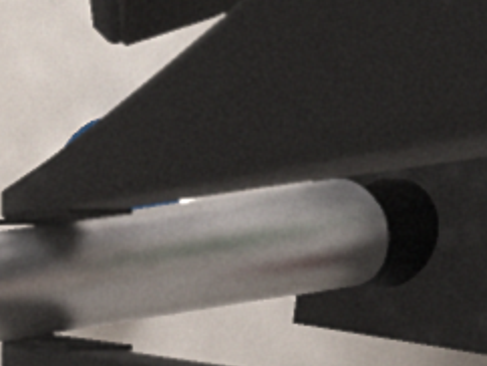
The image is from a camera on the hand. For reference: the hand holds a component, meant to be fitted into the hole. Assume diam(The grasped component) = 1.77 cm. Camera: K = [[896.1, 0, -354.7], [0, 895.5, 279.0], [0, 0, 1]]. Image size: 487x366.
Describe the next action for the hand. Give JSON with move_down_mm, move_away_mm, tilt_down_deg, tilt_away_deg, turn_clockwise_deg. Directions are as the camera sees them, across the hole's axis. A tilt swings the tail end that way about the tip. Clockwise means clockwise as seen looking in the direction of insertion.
{"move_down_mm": 0.0, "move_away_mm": 0.0, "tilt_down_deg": -13, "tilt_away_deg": -3, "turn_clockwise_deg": 0}
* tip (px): [353, 230]
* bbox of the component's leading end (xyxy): [320, 189, 389, 271]
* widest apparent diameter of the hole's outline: 115 px
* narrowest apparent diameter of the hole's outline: 99 px
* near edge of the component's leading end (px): [389, 234]
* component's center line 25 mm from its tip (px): [202, 254]
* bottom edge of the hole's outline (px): [374, 288]
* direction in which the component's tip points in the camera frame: [0.99, -0.15, 0.01]
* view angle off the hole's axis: 45°
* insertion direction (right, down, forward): [0.99, 0.07, 0.10]
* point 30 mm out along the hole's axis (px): [213, 219]
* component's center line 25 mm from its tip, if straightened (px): [210, 218]
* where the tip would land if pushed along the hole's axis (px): [384, 233]
